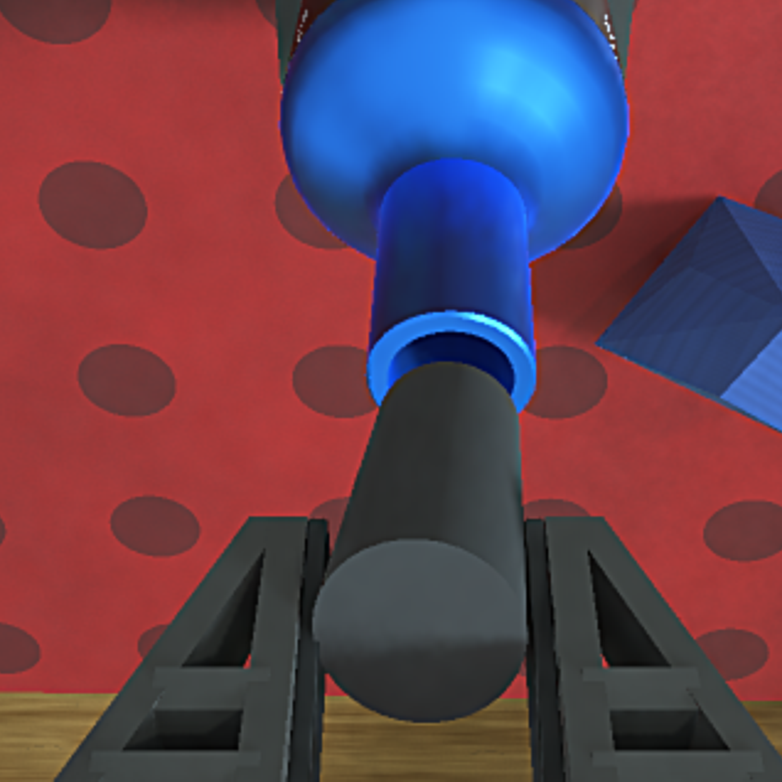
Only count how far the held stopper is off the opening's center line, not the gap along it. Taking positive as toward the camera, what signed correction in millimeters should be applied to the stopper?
-16 mm
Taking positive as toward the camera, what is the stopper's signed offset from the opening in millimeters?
+16 mm
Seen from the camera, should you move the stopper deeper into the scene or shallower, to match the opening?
Deeper
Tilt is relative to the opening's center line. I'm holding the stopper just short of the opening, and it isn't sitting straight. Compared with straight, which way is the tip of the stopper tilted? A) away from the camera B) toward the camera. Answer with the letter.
A
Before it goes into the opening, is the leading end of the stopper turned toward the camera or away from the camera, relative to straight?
away
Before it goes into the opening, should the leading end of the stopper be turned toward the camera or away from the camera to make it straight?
toward
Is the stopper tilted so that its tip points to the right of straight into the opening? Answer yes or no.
yes
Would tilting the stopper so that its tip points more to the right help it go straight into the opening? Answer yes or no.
no
